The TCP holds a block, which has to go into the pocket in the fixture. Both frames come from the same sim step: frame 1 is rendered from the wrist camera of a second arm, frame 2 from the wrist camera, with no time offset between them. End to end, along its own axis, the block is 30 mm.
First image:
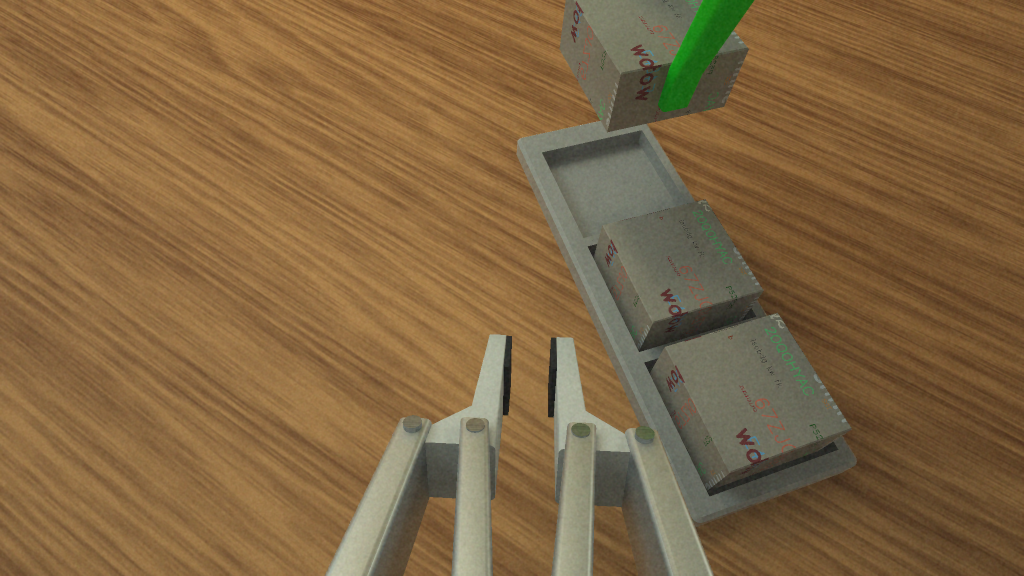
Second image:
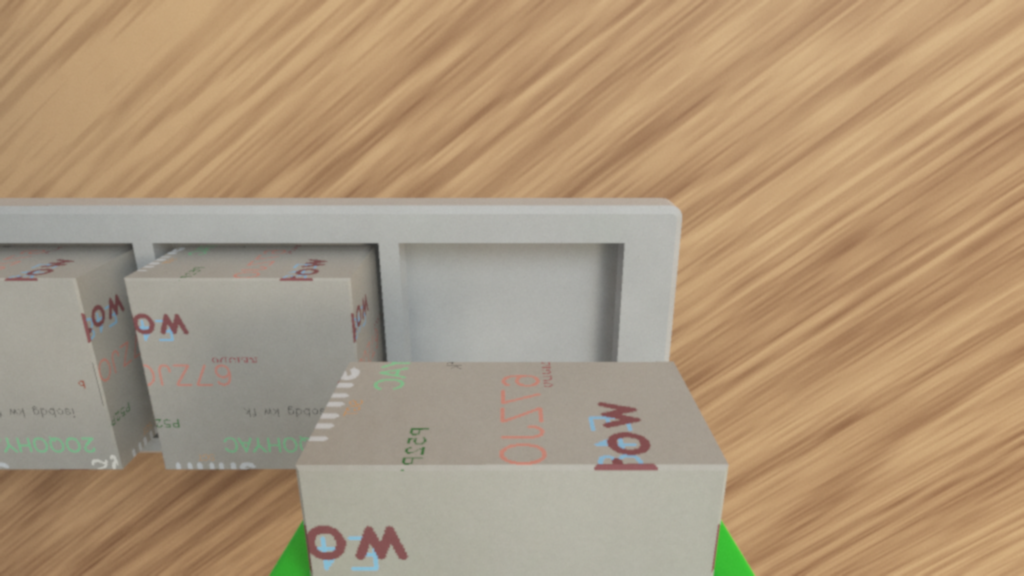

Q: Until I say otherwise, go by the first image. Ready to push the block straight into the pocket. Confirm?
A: Yes. It's lined up and straight, so slide it straight in.
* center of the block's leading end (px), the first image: (639, 78)
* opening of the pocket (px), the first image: (614, 180)
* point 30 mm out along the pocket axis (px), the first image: (625, 139)
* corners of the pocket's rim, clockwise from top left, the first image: (541, 152), (641, 130), (691, 210), (583, 238)
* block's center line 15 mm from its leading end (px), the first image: (647, 48)
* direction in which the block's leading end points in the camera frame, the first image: [-0.04, 0.53, 0.85]
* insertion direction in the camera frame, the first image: [-0.04, 0.52, 0.85]
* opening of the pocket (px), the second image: (511, 346)
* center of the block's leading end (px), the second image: (511, 494)
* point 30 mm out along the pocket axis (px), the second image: (511, 399)
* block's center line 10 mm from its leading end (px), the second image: (511, 532)
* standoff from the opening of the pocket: 67.2 mm
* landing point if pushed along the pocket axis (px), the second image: (511, 340)
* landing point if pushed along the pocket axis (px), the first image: (611, 181)
